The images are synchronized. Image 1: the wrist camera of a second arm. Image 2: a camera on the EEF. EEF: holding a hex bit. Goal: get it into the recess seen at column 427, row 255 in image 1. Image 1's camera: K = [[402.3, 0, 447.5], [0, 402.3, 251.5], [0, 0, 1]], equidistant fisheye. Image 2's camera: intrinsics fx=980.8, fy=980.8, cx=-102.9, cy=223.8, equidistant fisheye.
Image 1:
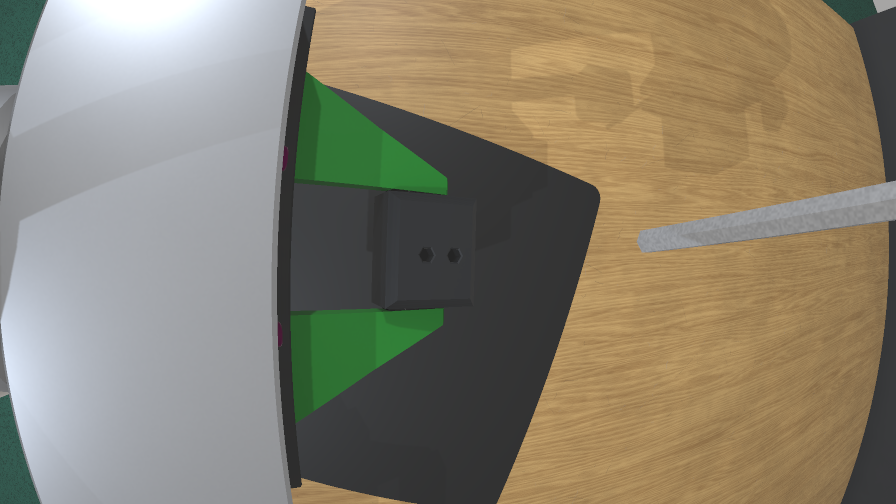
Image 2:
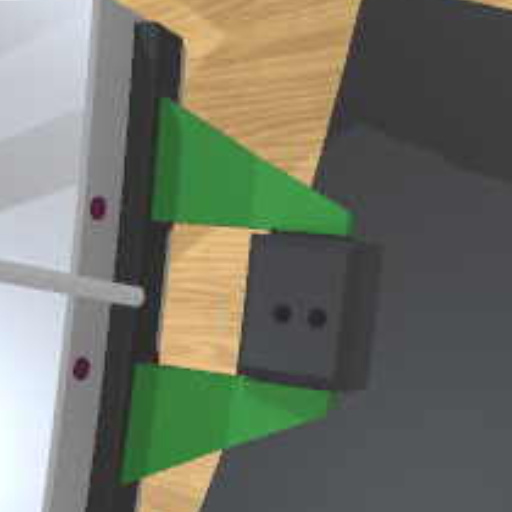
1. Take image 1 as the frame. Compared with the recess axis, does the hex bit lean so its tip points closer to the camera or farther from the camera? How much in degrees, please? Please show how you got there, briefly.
If it were straight, the hex bit would be seen about 54° from end-on
It's seen about 44° from end-on
Its tail end leans 54 - 44 = 10° closer to the camera, so its tip points farther from the camera
Answer: 10° farther
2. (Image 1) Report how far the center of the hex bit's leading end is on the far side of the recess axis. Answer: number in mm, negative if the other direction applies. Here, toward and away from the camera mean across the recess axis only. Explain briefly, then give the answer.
Image 1: tip at [644, 241], recess at [427, 255]
Image 2: tip at [137, 297], recess at [282, 314]
Let g be the gap along the axis, d the offset away from image 1's camera, and s the offset downward in image 1
s ≈ -2.9 mm
In image 1 it looks 27.0 mm out along the axis: 0.39 g + 0.92 d + 0.03 s = 27.0
In image 2 it looks 21.3 mm out along the axis: 0.39 g - 0.92 d + 0.09 s = 21.3
Solving: g = 62.4 mm, d = 3.0 mm
Answer: 3.0
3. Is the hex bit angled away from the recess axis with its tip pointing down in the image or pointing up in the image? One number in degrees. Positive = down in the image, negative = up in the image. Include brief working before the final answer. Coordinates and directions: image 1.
Tip at [644, 241]
20 mm back along its center line: [782, 220]
If it were straight, that would be at [795, 241]
The difference has a component of 19.1 px up in the image
At about 10.75 px/mm, that's 19.1 / 10.75 = 1.8 mm
Its tail end leans asin(1.8 / 20) = 5° that way, so its tip points down in the image
Answer: 5
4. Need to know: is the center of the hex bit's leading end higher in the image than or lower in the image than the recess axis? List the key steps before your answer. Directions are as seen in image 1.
Tip at [644, 241], recess at [427, 255]
Gap along the axis ≈ 62.9 mm
Pushed straight in, it lands at [438, 244]
Its miss has a component of 11.3 px up in the image
Scale that way ≈ 3.92 px/mm
Offset = 11.3 / 3.92 = 2.9 mm
Answer: higher
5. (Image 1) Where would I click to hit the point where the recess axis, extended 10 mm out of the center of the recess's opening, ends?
[443, 255]
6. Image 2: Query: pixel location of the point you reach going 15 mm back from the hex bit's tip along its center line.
[66, 283]
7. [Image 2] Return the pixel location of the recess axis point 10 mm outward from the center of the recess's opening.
[262, 314]
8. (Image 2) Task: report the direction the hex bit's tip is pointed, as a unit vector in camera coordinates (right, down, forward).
[0.81, 0.17, 0.56]
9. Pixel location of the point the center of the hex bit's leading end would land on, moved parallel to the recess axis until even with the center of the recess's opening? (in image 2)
[297, 301]
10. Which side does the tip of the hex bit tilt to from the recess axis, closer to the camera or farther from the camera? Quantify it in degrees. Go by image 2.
10° closer
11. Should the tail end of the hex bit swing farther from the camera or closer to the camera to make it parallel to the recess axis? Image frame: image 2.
closer
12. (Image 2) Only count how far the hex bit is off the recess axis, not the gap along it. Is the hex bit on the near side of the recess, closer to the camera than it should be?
Yes
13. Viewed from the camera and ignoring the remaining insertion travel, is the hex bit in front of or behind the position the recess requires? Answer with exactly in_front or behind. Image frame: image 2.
in_front
